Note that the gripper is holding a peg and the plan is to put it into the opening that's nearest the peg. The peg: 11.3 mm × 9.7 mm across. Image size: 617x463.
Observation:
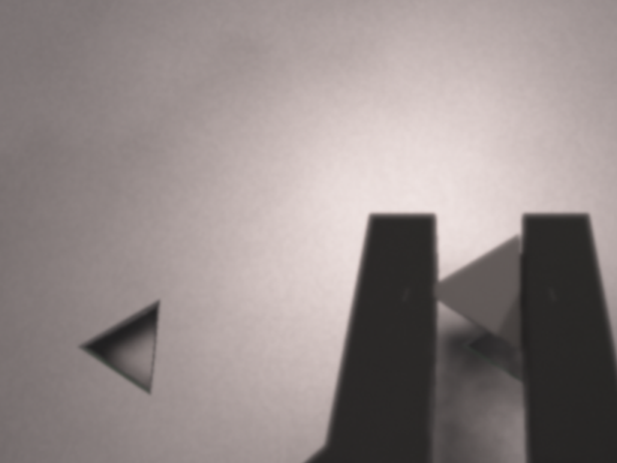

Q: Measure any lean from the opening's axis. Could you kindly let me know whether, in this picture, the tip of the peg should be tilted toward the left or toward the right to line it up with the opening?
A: The tip should be tilted toward the left.
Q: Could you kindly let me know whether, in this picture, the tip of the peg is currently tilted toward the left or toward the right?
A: The tip is tilted toward the right.
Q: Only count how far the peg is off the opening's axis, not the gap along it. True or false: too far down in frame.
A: False
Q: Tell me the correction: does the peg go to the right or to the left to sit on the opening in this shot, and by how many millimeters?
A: To the right, 2.8 millimeters
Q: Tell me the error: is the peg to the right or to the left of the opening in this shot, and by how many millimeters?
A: To the left, 2.8 millimeters
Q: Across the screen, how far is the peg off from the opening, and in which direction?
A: 2.8 mm to the left
